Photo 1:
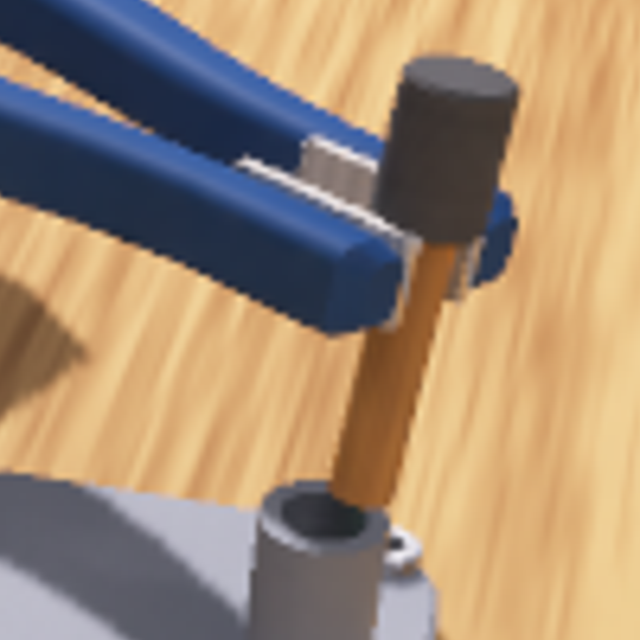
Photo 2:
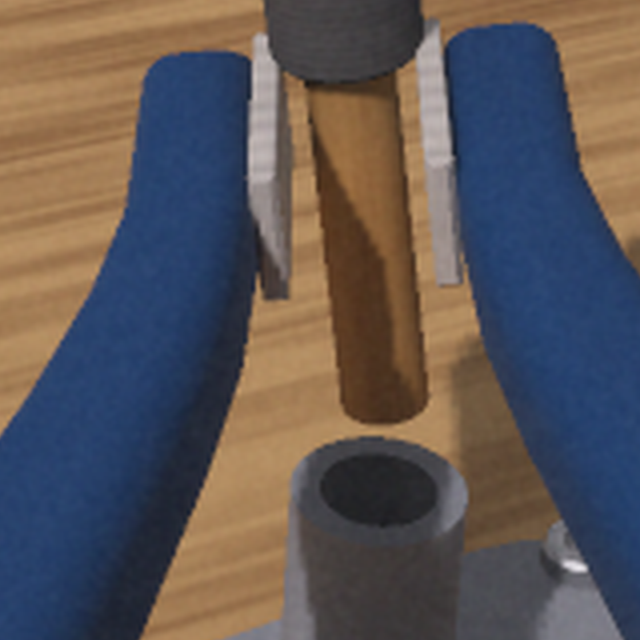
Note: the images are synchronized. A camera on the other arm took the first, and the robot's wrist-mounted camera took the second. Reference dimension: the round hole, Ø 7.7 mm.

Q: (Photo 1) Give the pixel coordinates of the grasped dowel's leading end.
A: (360, 492)
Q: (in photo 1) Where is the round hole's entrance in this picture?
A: (324, 516)
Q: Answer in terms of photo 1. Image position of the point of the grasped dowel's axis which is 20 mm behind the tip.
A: (412, 282)
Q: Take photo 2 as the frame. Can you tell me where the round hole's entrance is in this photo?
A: (378, 489)
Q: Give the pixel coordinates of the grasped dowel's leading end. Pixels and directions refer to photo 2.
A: (385, 400)
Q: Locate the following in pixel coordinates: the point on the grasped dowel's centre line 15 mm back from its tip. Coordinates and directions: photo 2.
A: (363, 198)
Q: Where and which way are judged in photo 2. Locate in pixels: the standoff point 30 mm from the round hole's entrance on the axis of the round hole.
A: (409, 74)
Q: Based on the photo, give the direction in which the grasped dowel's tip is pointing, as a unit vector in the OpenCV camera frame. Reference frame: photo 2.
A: [0.10, 0.93, 0.35]
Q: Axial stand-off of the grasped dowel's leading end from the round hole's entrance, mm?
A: 4 mm
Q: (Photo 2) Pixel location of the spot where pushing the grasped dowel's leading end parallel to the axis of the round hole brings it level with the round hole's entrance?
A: (381, 457)
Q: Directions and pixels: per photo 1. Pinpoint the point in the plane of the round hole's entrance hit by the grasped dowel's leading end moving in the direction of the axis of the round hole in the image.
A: (354, 534)
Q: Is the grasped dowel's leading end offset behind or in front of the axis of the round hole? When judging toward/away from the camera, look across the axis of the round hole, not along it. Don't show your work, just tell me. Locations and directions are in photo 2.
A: behind
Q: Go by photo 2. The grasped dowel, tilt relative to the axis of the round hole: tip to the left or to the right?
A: right
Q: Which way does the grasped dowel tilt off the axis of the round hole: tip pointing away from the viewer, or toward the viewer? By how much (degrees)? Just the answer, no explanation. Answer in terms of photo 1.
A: toward, 7°
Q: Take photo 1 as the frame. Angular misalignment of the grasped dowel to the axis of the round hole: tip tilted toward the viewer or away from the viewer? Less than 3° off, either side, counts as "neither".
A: toward
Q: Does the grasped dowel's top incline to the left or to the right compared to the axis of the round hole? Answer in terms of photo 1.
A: right
